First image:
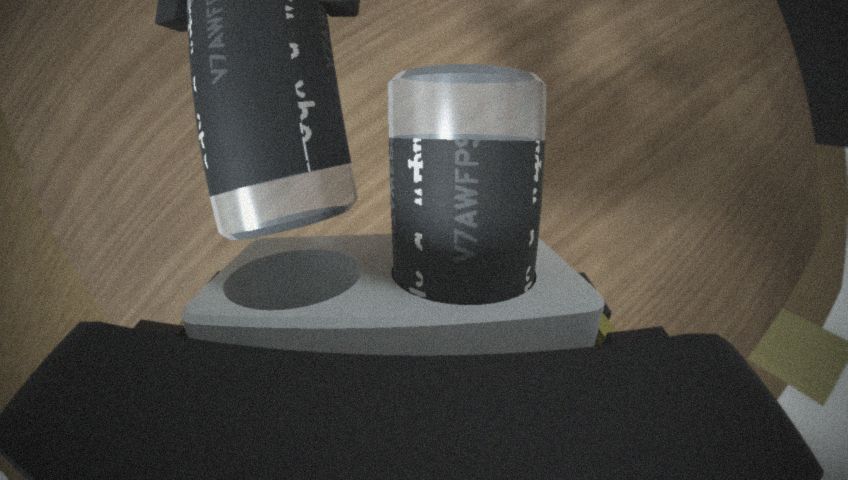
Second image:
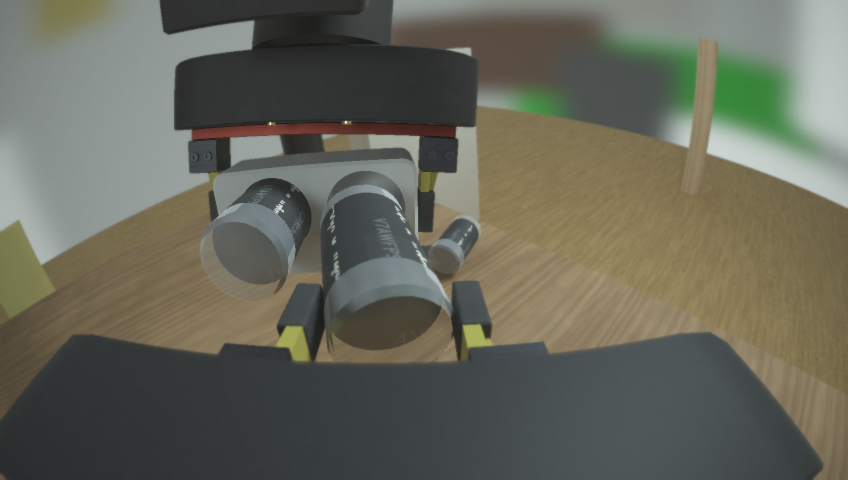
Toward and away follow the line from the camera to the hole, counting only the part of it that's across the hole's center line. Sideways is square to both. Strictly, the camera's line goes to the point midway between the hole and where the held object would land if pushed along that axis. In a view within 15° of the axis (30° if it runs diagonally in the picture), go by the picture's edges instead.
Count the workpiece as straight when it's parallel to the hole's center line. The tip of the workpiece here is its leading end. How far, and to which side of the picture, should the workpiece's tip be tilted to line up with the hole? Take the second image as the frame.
9.7° to the right
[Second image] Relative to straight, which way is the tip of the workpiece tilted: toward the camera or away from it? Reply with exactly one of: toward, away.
toward
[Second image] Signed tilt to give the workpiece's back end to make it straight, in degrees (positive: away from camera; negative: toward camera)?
-3.6°
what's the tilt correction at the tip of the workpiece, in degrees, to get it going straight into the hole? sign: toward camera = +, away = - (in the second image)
-3.6°
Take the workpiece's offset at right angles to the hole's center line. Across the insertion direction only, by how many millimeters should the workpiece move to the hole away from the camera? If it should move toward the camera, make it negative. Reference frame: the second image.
-0.9 mm
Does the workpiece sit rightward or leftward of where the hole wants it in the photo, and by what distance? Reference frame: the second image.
Leftward, 1.1 mm
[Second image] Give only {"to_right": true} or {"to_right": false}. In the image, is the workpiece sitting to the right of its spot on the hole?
{"to_right": false}
